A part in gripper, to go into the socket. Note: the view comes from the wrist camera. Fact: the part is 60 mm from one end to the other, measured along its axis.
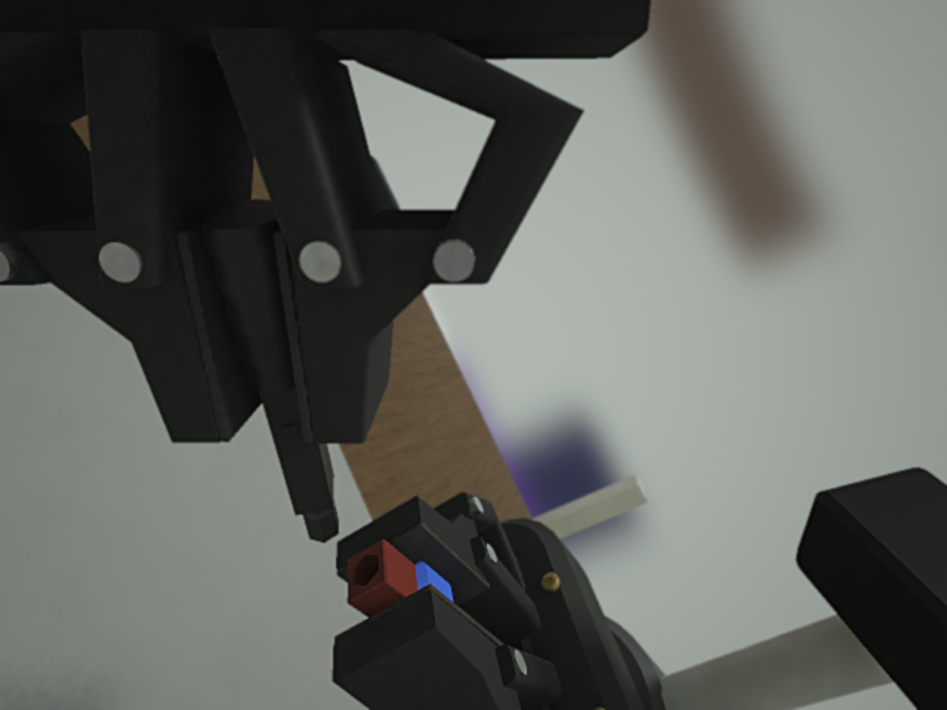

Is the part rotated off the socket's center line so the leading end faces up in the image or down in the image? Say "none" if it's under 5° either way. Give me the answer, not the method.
down
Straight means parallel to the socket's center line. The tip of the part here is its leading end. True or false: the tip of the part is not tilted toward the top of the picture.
True
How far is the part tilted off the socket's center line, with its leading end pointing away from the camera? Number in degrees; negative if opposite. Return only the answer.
+20
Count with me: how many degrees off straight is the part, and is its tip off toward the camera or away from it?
20 degrees, away from the camera.
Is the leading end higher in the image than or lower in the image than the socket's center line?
higher
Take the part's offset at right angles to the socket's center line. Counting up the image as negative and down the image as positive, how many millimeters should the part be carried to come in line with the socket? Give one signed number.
+1.1 mm
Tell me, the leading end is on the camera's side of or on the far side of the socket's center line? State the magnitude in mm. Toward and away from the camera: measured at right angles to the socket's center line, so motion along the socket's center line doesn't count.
far side, 6.3 mm
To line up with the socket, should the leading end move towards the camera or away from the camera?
towards
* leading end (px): (324, 530)
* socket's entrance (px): (365, 569)
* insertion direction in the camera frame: [0.50, 0.68, 0.54]
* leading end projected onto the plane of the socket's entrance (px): (352, 552)
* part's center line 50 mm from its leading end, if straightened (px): (85, 346)
